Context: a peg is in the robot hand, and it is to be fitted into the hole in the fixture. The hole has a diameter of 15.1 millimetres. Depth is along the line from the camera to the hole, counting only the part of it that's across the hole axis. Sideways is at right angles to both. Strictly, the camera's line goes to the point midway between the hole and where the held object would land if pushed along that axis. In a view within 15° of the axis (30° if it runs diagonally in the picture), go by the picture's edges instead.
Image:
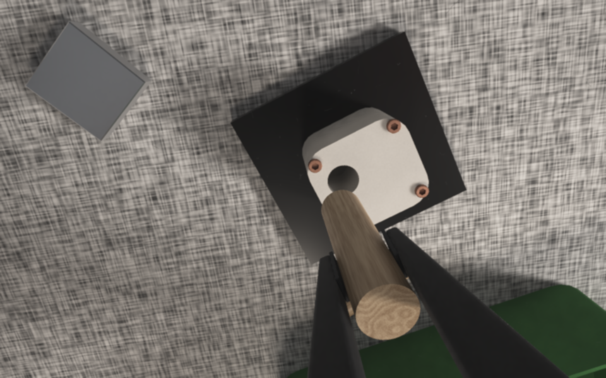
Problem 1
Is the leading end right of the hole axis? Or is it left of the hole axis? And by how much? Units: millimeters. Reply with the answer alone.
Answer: Left, 5.8 mm

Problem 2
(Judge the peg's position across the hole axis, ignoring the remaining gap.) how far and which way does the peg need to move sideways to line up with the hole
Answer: 5.8 mm right

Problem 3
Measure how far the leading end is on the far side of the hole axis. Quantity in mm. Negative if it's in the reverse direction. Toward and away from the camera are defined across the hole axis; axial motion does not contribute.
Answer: -6.1

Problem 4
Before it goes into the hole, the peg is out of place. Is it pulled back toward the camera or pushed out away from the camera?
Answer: Pulled back
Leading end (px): (341, 208)
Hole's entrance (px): (343, 180)
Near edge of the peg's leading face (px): (333, 192)
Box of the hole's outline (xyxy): [327, 165, 359, 195]
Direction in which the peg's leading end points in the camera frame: [-0.08, -0.33, 0.94]
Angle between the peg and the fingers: 2 deg
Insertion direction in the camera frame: [-0.07, -0.32, 0.95]
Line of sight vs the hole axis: 20 deg
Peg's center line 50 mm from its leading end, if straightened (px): (371, 281)
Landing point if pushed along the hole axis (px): (326, 174)
